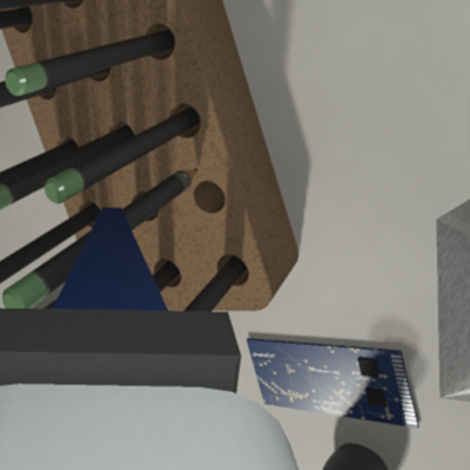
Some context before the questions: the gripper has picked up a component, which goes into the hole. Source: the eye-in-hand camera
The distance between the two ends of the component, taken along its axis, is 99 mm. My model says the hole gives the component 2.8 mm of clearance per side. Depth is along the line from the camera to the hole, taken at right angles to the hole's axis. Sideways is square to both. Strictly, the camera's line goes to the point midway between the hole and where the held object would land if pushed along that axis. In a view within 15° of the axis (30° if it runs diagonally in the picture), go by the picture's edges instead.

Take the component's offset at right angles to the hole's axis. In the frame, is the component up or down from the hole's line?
It's up from the line in the frame.
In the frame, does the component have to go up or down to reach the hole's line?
It has to go down in the frame.
